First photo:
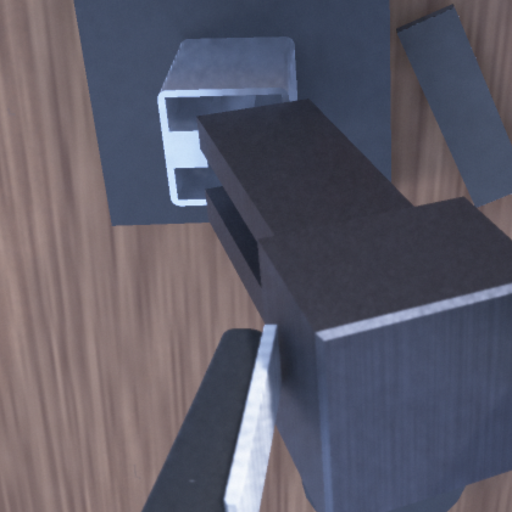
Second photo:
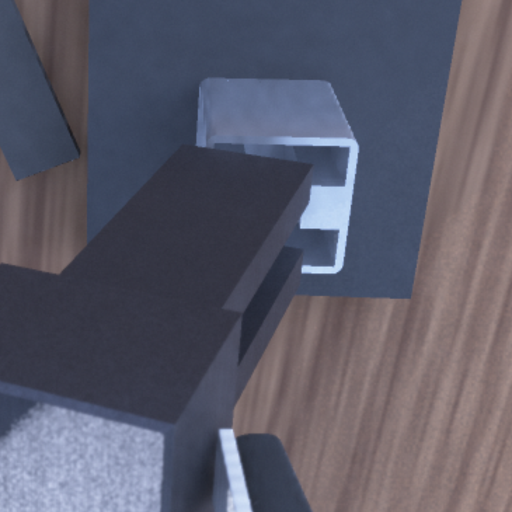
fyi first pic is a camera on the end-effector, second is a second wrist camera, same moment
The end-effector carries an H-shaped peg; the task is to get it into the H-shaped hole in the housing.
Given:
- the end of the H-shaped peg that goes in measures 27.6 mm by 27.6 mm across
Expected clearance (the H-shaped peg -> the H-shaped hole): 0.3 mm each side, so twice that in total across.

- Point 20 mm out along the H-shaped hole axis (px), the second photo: [285, 247]
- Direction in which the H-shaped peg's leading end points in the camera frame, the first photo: [-0.41, -0.42, 0.81]
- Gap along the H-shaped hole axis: 6.1 mm
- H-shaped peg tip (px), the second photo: [241, 215]
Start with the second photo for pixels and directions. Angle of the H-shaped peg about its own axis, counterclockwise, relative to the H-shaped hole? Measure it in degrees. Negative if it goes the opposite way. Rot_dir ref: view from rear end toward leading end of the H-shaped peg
0
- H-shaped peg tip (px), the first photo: [258, 159]
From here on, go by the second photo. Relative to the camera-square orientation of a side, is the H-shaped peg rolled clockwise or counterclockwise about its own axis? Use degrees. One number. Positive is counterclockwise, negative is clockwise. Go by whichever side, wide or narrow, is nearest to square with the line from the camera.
+28
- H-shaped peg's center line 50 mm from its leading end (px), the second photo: [162, 326]
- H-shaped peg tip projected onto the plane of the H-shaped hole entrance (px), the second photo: [239, 203]
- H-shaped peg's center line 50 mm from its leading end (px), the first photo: [326, 253]
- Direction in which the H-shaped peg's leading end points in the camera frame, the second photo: [0.41, -0.45, 0.80]
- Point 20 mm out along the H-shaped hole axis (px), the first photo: [220, 184]
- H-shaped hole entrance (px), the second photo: [275, 206]
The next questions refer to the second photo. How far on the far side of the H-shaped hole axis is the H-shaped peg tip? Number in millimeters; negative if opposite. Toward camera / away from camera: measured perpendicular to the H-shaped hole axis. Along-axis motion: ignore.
-2.5
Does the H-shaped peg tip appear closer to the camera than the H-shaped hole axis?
Yes
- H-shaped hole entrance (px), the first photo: [228, 148]
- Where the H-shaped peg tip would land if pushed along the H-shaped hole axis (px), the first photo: [259, 149]
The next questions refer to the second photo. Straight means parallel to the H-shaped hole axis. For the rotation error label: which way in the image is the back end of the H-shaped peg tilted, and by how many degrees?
Left, 19°
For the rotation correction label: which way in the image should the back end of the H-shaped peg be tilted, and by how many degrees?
Right, 19°
